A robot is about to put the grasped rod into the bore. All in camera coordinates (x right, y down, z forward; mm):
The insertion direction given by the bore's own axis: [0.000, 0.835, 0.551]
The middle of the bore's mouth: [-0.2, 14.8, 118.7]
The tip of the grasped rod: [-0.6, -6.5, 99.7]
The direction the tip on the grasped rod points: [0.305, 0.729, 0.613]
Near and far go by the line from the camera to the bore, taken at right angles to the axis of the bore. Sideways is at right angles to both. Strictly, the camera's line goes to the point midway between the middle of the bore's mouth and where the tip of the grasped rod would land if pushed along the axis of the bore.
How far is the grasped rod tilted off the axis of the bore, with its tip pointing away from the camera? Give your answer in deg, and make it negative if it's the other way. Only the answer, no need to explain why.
6.5

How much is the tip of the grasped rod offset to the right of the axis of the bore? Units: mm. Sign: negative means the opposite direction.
0

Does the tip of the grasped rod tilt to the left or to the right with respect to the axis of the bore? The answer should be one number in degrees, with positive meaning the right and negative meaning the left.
17.8

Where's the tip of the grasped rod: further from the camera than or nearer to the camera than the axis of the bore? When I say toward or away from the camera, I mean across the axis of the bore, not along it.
nearer
